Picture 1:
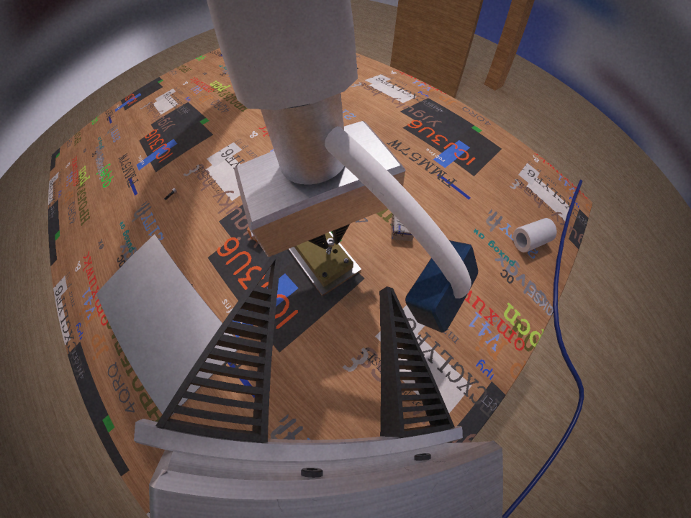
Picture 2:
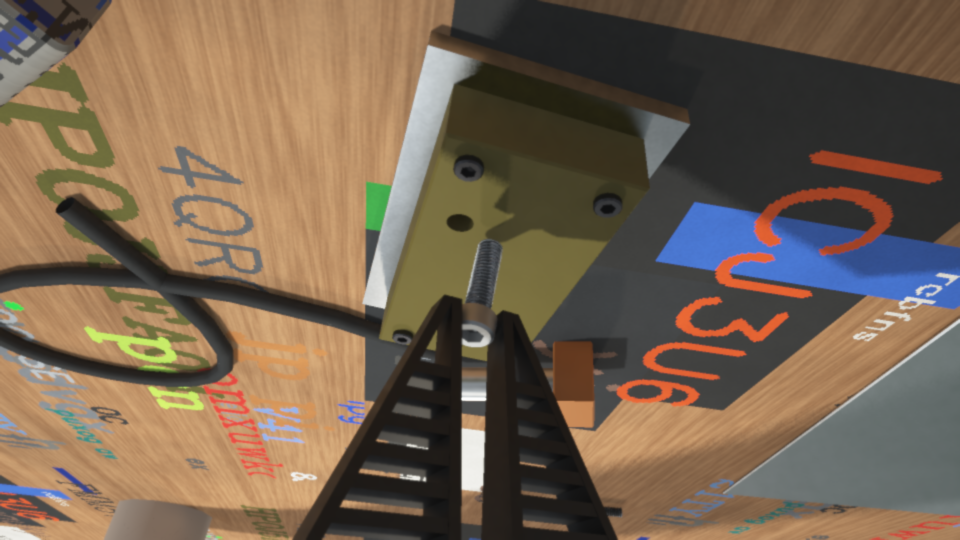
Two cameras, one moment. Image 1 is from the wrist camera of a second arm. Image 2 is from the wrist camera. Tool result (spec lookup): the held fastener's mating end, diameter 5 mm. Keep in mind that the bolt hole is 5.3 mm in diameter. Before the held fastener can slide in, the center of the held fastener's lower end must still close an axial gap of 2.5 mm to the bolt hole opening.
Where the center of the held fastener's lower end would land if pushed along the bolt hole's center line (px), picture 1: (328, 253)
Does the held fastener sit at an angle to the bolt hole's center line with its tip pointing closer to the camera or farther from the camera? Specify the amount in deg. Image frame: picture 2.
4.5° farther
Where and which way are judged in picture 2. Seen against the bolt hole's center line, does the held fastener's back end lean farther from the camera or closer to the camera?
Closer
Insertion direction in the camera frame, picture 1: [-0.01, 0.47, 0.88]
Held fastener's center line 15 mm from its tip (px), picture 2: (477, 307)
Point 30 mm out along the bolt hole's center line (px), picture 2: (442, 362)
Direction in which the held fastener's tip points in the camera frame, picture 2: [0.16, -0.74, 0.65]
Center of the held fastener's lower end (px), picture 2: (490, 247)
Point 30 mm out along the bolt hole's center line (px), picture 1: (335, 235)
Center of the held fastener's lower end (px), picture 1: (328, 252)
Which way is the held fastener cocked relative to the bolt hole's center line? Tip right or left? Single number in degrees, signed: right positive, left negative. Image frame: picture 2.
+5.5
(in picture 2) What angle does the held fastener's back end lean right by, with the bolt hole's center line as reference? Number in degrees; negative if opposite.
-5.5
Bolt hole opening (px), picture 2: (460, 223)
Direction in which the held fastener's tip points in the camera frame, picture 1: [-0.14, 0.48, 0.87]
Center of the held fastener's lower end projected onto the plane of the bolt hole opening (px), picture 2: (491, 237)
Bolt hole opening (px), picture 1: (335, 251)
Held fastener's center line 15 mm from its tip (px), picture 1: (330, 244)
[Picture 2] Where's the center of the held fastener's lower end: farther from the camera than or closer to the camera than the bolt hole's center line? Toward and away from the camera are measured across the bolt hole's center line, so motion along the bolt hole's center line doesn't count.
Farther
